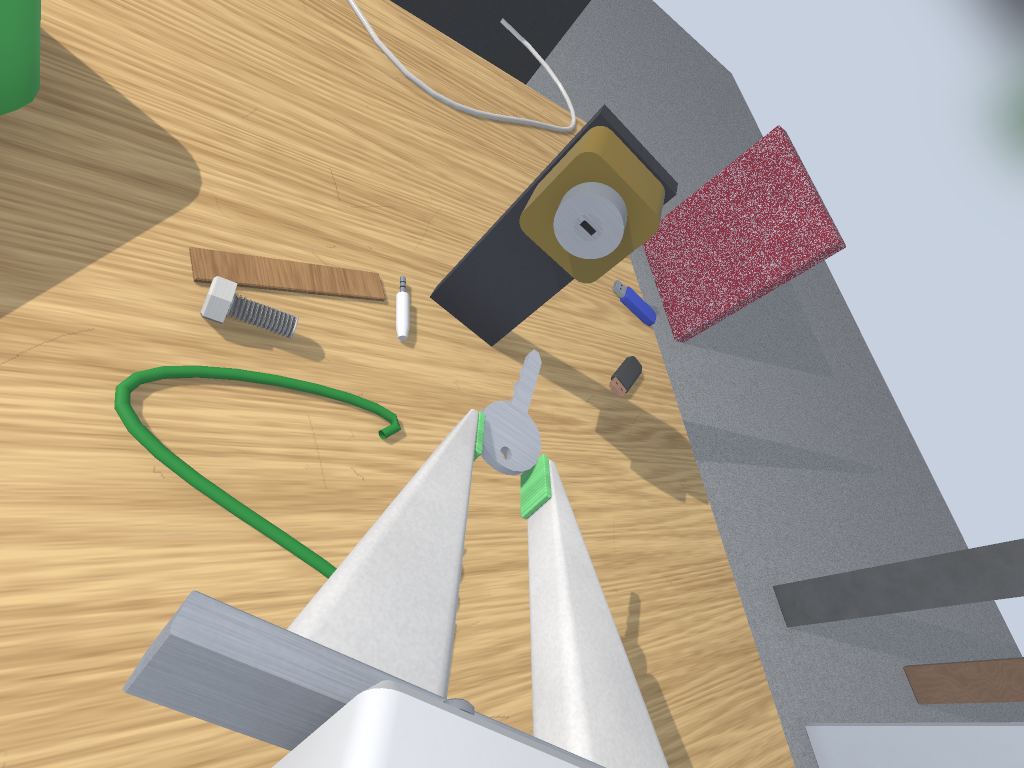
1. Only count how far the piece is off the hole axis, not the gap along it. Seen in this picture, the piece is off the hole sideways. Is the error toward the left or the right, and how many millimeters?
Toward the left, 3 mm
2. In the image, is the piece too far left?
Yes
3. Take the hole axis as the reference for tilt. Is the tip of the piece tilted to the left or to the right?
The tip is tilted to the left.
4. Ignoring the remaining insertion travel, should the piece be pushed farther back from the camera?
No.
